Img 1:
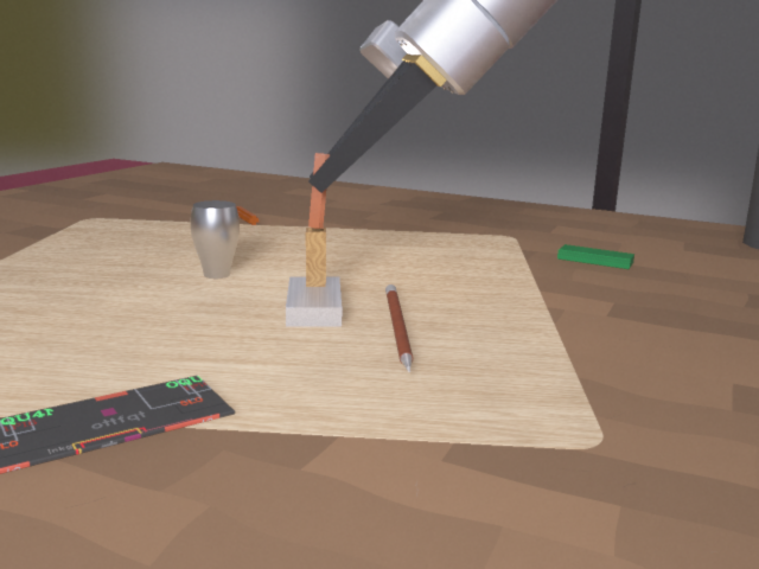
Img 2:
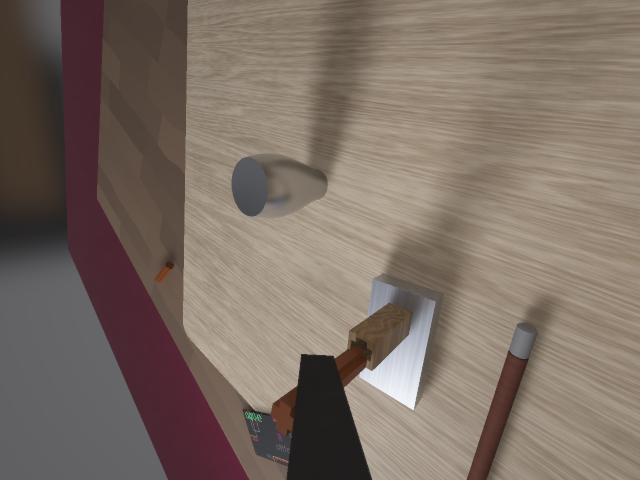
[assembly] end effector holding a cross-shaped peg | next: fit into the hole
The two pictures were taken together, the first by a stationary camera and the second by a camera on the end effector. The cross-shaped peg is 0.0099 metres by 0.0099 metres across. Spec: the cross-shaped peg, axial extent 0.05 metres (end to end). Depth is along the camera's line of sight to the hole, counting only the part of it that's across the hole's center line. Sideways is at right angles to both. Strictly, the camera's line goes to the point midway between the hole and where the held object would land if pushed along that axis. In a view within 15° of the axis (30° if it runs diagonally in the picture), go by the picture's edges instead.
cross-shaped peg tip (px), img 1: (315, 227)
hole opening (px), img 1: (316, 229)
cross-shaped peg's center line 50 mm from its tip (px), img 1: (322, 154)
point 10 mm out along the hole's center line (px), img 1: (316, 215)
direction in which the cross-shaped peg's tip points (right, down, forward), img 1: [-0.10, 0.99, 0.14]
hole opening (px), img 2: (360, 350)
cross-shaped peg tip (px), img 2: (356, 358)
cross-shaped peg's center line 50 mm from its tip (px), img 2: (284, 417)
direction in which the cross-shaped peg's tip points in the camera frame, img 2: [0.55, -0.03, 0.83]
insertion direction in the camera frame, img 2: [0.64, -0.17, 0.75]
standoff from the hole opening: 2.3 mm
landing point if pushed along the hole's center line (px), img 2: (359, 355)
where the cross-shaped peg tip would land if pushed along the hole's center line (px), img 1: (315, 230)
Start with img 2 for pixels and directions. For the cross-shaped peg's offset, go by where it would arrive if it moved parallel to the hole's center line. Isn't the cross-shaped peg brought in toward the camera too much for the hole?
No
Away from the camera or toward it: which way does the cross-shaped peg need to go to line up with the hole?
toward
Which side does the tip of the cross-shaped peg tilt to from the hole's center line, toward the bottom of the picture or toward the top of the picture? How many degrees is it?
down, 1°
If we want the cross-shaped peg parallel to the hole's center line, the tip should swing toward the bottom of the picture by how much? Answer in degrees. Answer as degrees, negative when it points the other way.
-1
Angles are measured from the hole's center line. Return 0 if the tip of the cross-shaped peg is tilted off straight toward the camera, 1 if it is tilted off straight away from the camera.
1
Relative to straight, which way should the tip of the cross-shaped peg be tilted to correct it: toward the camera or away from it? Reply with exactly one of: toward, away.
toward
